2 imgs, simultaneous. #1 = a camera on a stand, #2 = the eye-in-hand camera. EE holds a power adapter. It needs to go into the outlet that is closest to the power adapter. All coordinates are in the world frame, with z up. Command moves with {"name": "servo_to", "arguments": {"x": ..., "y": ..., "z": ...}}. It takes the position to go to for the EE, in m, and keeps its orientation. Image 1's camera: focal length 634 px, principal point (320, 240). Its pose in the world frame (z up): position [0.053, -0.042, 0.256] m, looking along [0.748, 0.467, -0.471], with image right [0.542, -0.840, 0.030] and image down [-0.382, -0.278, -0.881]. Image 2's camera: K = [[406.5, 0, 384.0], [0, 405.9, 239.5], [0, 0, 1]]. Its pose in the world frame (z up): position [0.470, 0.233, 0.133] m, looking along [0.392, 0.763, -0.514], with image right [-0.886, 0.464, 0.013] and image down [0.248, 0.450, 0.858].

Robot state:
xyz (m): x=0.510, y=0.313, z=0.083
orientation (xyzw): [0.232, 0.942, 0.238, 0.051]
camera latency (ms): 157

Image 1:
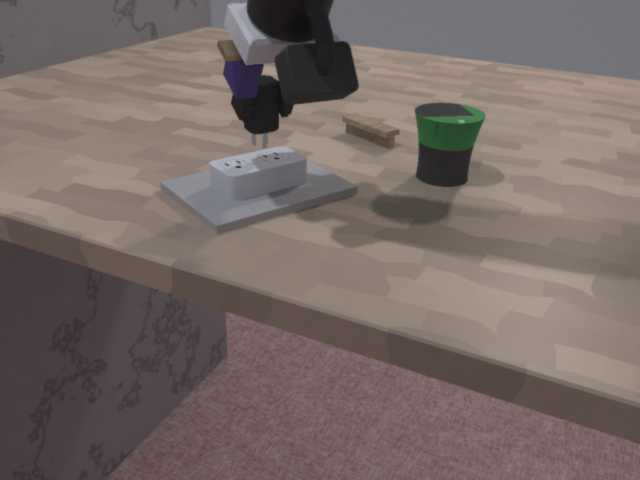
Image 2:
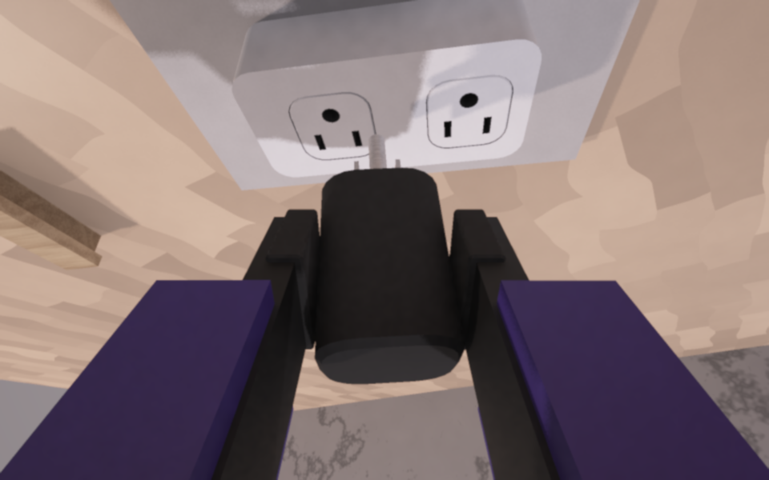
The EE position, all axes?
x=0.510, y=0.313, z=0.083
